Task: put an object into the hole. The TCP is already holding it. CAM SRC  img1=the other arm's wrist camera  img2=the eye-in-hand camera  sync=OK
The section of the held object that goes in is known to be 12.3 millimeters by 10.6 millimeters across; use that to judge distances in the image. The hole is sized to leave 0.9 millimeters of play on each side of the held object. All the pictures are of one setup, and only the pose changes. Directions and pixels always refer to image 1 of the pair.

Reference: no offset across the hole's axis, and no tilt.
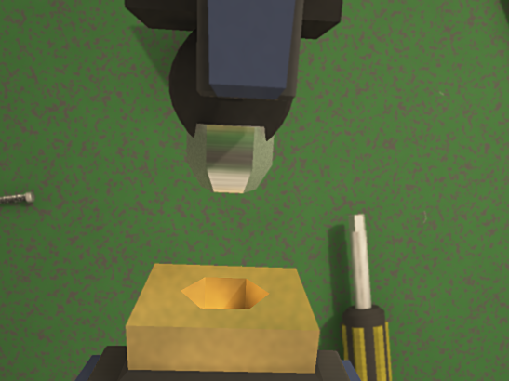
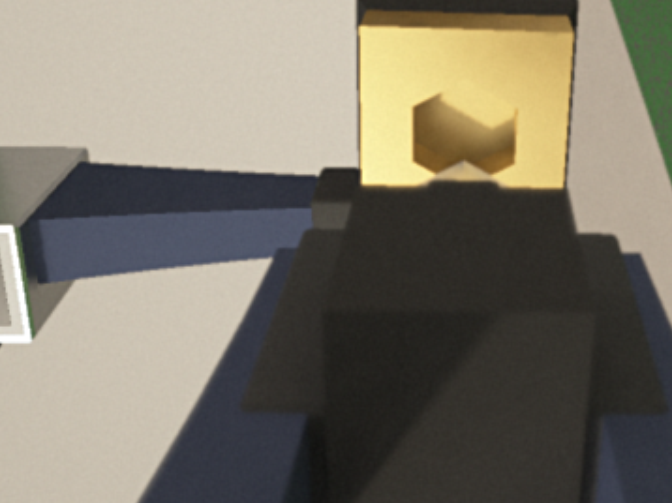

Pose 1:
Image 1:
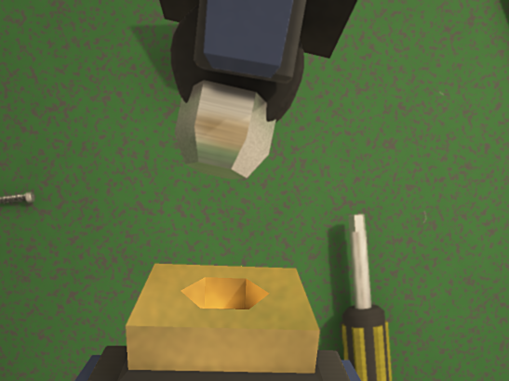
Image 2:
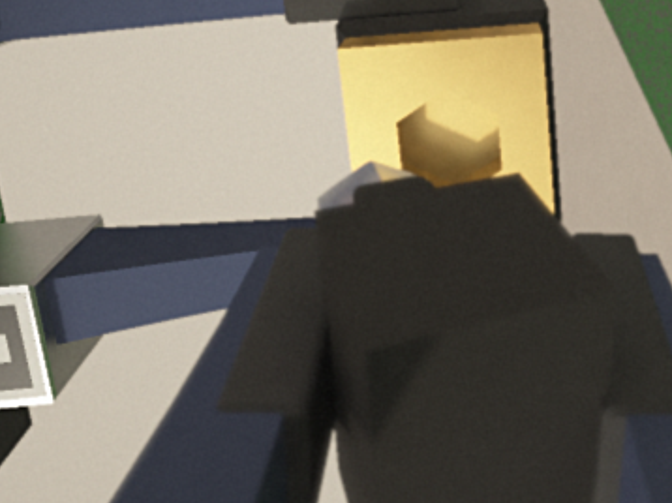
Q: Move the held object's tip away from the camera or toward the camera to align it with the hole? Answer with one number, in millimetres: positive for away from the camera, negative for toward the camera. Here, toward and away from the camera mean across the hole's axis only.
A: 7.4
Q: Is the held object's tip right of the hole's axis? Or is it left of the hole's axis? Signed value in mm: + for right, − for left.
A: -1.8
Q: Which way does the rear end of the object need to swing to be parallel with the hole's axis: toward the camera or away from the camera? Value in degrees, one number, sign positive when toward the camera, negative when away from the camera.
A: 19

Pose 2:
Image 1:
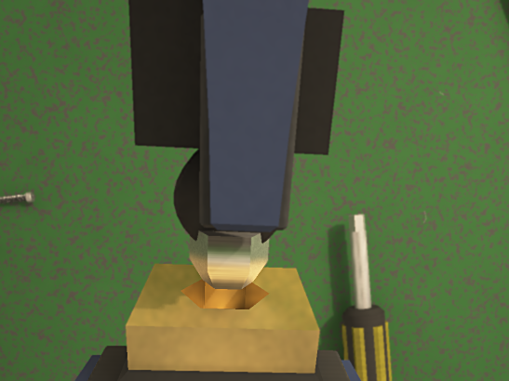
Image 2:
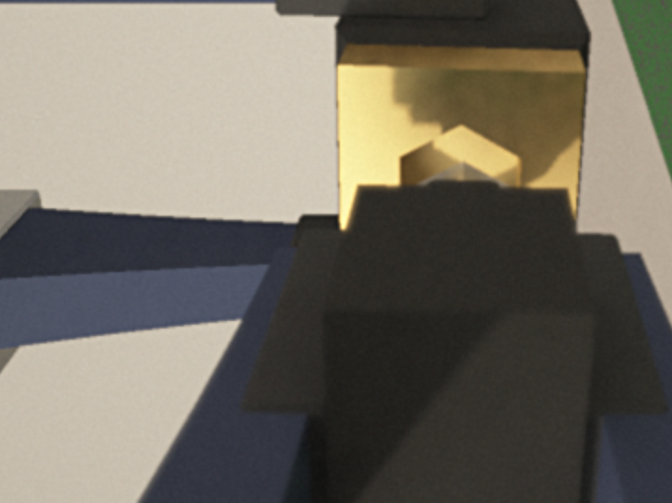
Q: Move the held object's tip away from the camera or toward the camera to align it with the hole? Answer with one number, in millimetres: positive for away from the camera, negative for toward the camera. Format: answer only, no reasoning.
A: -0.4
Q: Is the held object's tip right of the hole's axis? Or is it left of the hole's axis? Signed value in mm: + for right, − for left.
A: 0.4
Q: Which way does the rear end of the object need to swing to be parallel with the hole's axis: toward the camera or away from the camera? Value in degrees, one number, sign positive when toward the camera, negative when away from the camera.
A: 0

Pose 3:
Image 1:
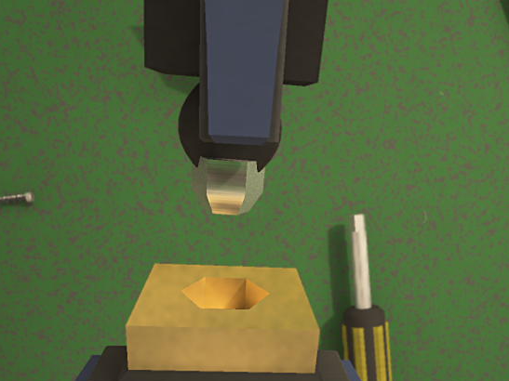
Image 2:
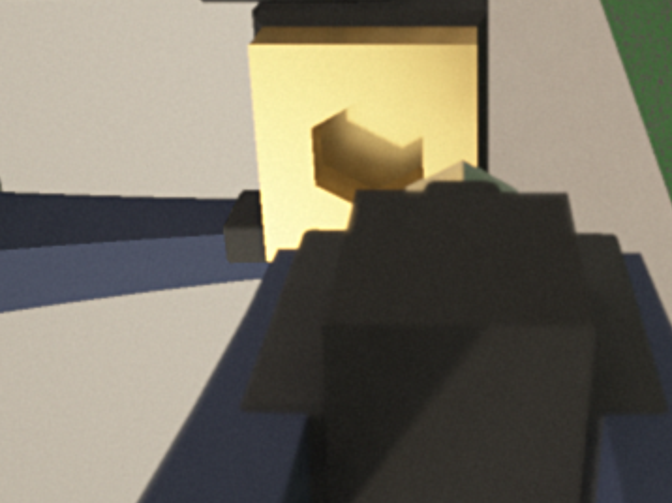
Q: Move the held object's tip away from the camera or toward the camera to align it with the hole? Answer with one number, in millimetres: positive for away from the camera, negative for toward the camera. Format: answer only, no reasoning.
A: -10.6
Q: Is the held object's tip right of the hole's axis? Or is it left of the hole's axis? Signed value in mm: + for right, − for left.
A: -0.3
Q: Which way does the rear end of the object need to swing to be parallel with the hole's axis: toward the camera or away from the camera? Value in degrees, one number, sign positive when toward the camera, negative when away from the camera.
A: 0

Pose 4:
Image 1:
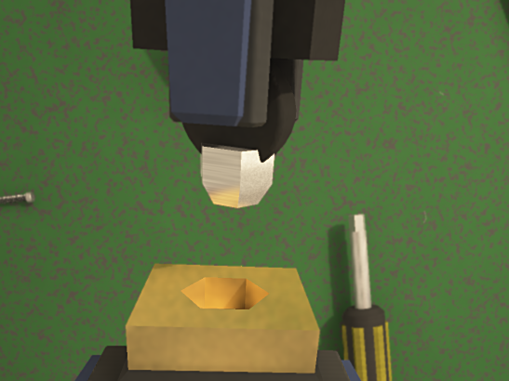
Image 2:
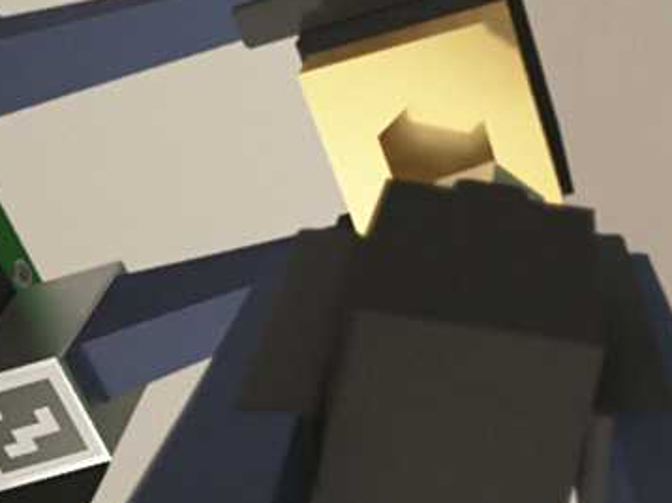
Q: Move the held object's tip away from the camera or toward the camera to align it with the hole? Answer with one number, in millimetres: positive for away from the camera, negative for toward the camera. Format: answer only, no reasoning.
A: -5.7
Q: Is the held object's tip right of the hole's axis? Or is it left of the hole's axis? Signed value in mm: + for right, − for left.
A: 1.0
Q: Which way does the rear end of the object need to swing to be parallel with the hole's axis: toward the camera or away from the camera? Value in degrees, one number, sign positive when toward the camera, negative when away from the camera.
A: -5

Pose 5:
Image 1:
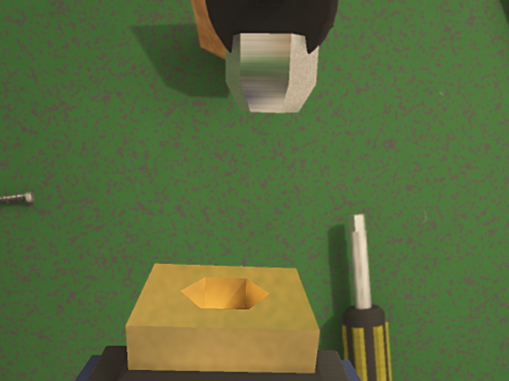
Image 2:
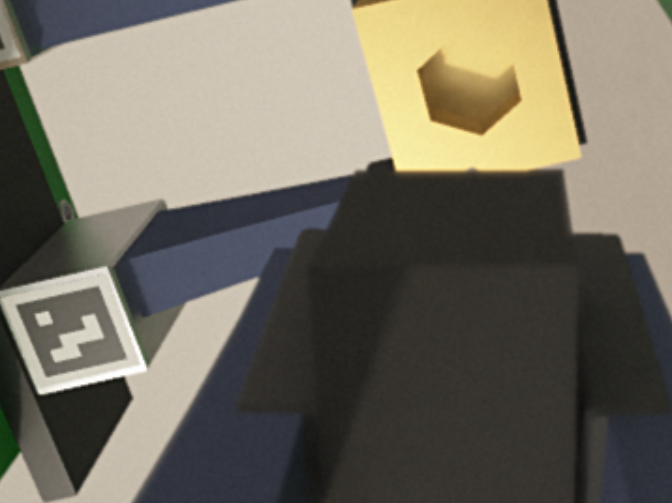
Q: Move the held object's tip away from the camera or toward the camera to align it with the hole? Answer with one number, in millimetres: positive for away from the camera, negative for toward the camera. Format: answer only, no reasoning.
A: -0.1
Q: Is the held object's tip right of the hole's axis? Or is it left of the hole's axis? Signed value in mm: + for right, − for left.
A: 5.2
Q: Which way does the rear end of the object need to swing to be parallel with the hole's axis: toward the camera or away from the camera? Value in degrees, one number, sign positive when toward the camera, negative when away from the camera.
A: -1
